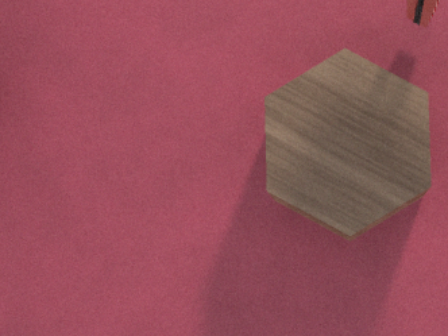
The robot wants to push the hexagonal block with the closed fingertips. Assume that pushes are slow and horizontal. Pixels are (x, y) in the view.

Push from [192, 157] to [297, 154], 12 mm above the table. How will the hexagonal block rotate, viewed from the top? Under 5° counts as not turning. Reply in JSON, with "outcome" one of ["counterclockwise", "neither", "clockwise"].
{"outcome": "neither"}
